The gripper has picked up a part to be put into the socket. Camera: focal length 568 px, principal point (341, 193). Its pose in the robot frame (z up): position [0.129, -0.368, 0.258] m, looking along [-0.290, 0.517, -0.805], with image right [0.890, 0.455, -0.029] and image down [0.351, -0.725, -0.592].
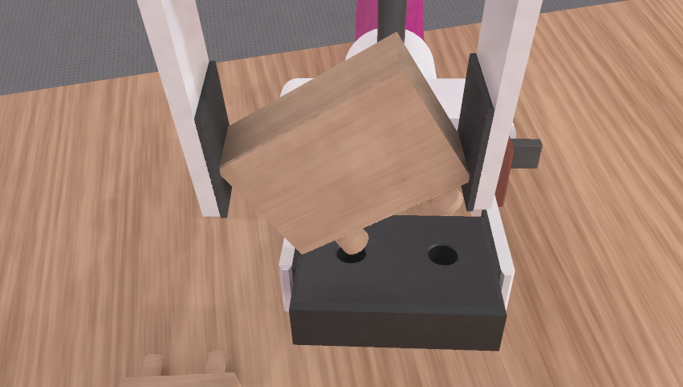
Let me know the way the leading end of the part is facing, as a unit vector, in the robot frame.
[0.52, 0.09, -0.85]

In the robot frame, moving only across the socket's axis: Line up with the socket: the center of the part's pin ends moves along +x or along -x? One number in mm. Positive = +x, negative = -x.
-5

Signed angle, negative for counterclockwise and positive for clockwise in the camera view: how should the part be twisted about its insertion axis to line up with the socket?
2°

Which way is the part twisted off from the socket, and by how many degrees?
Counterclockwise, 2°

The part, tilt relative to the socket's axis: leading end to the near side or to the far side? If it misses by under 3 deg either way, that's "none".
far side

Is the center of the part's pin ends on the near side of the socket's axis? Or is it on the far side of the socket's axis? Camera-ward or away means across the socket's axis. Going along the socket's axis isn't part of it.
near side

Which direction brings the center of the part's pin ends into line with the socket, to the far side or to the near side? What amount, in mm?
far side, 11 mm

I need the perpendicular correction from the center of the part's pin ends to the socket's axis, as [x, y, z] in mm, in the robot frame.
[-4.8, 9.8, -3.4]
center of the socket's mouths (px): (397, 253)
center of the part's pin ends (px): (401, 224)
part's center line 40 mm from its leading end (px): (321, 124)
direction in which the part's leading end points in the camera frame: [0.53, 0.62, 0.58]
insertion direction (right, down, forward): [0.02, 0.80, 0.59]
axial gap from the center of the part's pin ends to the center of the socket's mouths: 21 mm
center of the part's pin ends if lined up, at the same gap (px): (399, 199)
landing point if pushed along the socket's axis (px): (399, 279)
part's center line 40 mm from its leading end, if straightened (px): (408, 92)
